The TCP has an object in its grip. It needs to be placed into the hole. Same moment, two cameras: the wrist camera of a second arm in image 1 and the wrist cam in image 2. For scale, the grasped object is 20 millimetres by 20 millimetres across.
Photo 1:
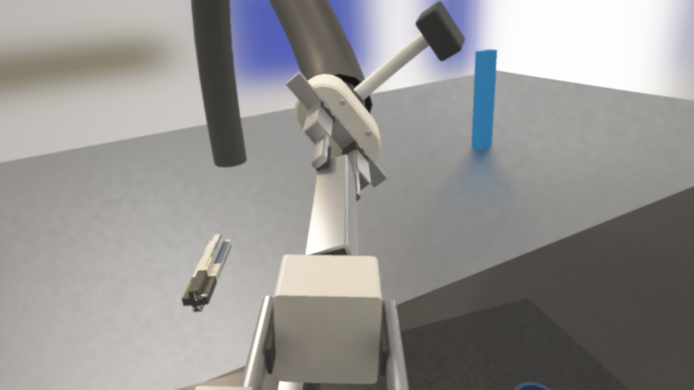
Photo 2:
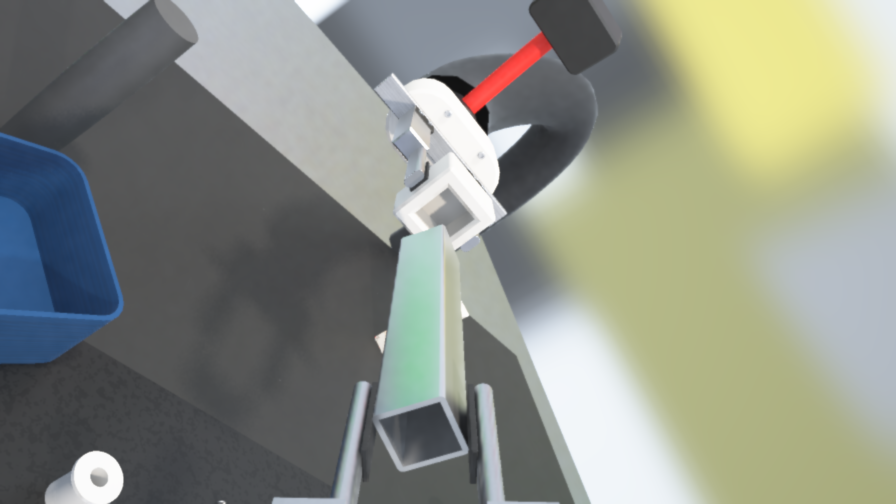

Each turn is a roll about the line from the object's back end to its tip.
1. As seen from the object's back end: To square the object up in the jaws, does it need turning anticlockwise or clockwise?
clockwise
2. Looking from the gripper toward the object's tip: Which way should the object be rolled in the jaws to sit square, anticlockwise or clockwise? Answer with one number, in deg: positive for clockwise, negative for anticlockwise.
+21.5
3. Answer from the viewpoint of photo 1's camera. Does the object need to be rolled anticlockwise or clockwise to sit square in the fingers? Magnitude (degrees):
anticlockwise, 21.5 deg
